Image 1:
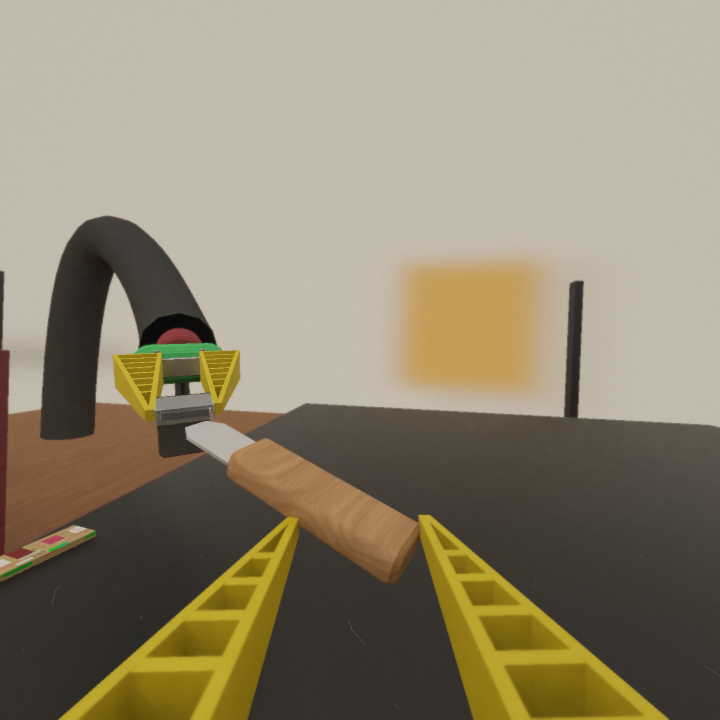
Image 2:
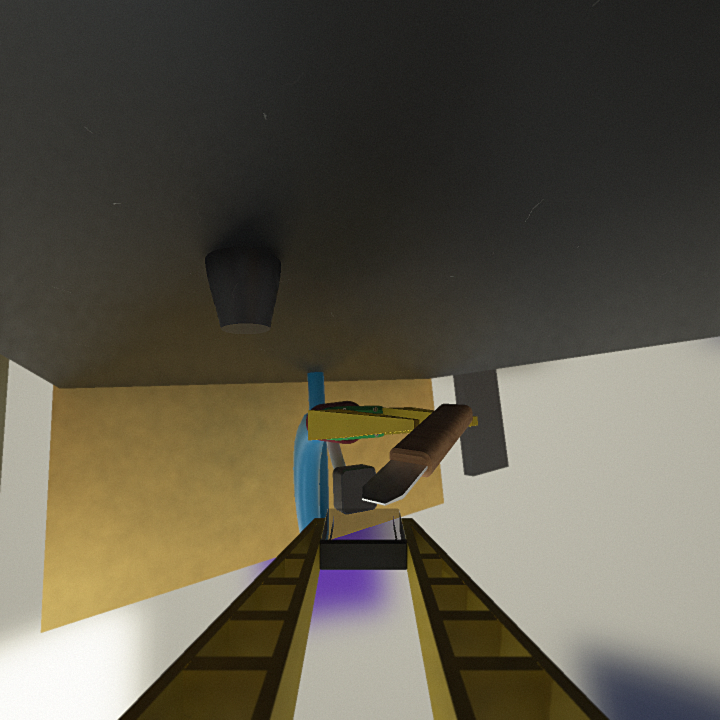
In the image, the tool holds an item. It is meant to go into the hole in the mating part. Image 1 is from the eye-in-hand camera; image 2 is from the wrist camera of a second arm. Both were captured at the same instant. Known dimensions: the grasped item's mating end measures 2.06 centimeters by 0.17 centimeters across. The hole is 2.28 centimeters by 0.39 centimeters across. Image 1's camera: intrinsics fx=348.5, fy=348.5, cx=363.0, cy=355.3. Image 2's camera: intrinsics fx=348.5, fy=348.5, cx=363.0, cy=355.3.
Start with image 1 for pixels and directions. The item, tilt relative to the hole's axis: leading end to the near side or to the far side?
near side
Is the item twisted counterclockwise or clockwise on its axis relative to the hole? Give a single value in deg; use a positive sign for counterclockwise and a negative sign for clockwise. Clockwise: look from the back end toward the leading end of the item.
-4
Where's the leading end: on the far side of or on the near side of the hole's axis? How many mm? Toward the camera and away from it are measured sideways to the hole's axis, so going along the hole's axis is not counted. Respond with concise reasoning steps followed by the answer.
Leading end at (196, 424), hole at (185, 415)
Gap along the axis ≈ 14.1 mm
Pushed straight in, it lands at (194, 415)
Its miss has a component of 2.1 px to the far side
Scale that way ≈ 1.8 px/mm
Offset = 2.1 / 1.8 = 1.2 mm
So: far side, 1.2 mm
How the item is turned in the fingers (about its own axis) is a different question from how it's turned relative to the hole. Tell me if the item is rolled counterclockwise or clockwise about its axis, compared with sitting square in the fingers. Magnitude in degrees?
clockwise, 23°
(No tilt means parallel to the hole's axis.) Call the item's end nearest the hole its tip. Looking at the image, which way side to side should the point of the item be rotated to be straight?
Right
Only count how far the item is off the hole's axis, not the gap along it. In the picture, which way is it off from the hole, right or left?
right
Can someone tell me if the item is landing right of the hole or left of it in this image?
It's landing right of it.
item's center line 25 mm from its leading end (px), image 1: (229, 445)
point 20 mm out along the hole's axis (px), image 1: (186, 428)
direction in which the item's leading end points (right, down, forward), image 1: [-0.84, -0.30, 0.44]
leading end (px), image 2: (373, 501)
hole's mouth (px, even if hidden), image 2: (363, 519)
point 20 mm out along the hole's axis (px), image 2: (363, 498)
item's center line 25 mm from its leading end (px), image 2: (398, 474)
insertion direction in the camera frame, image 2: [0.00, 0.00, -1.00]
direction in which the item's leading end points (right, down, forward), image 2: [-0.52, 0.19, -0.83]
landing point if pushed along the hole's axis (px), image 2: (374, 517)
